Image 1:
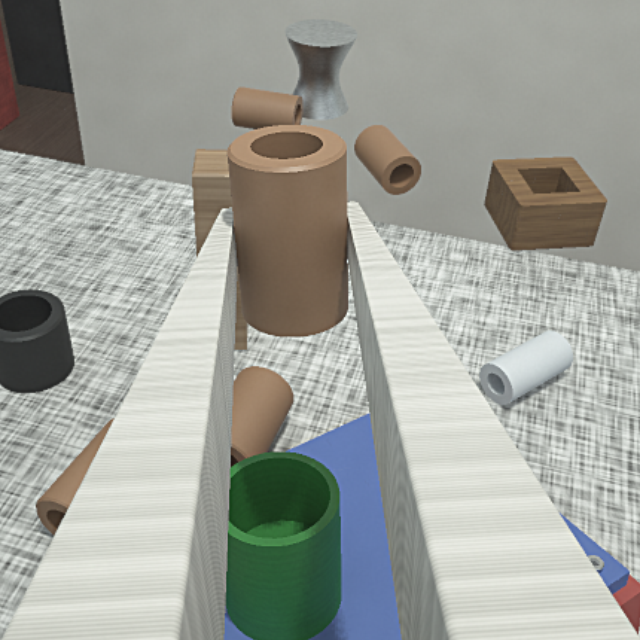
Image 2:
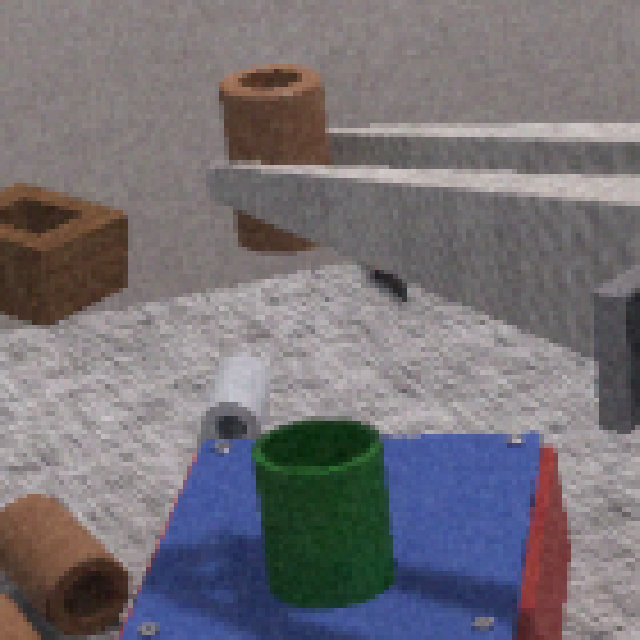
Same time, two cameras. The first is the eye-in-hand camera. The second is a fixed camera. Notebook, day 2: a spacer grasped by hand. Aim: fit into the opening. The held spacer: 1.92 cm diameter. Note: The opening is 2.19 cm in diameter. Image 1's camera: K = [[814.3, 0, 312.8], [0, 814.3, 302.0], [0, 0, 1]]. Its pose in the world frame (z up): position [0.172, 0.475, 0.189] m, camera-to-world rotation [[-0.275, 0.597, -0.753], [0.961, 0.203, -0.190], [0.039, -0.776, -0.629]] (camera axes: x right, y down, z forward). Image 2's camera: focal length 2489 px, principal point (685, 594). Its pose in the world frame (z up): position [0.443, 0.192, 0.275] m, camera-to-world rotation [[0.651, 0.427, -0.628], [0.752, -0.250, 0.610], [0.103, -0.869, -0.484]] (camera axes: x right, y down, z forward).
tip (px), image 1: (295, 306)
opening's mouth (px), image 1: (275, 495)
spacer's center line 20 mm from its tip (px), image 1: (289, 206)
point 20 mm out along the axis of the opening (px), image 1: (269, 419)
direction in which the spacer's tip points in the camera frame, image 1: [0.03, 0.84, 0.54]
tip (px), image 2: (288, 235)
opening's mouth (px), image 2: (317, 445)
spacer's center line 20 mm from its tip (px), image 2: (276, 135)
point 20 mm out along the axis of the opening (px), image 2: (306, 351)
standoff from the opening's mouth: 41 mm
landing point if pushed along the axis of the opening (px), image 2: (309, 427)
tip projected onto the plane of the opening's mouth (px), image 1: (303, 471)

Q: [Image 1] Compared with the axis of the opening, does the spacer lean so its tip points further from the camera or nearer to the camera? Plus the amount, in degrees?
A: 0°

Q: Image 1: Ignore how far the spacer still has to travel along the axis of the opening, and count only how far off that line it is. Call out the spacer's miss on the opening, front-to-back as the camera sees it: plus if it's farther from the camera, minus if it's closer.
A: +6 mm

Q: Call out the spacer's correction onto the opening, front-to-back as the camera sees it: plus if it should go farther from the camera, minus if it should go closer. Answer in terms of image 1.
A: -6 mm

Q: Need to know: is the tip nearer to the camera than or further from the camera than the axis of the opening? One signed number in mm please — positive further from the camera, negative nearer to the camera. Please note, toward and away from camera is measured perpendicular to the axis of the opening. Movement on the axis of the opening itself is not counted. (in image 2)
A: +9
